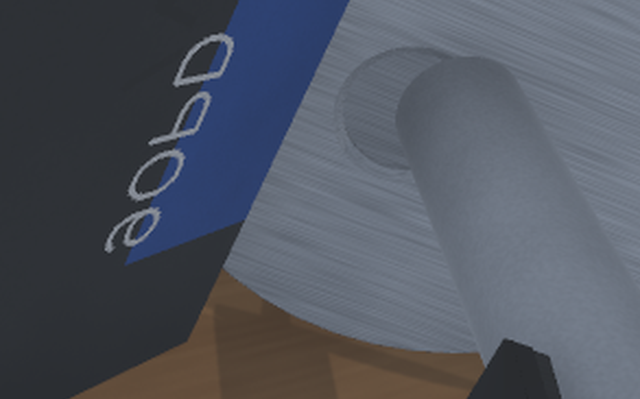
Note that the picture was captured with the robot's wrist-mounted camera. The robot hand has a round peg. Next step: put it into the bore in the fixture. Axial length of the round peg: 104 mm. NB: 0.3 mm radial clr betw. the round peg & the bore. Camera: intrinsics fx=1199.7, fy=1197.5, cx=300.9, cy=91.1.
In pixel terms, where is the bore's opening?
(409, 117)
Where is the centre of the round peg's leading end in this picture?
(460, 114)
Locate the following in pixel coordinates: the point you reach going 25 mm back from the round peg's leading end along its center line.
(495, 189)
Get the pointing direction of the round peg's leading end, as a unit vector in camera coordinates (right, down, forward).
[-0.12, -0.48, 0.87]
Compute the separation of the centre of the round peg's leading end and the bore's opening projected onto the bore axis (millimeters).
2 mm
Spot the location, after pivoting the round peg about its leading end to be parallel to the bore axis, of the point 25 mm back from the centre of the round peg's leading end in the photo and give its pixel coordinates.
(477, 182)
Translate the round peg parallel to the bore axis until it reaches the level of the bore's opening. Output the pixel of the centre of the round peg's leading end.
(458, 109)
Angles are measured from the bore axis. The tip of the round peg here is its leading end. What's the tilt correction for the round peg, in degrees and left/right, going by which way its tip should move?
6° right
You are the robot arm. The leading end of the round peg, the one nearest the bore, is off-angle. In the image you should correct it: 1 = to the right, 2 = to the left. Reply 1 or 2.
1
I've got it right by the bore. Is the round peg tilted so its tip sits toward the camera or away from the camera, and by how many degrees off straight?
Tip toward the camera, 5°
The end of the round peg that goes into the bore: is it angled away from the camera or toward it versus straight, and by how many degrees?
Toward the camera, 5°
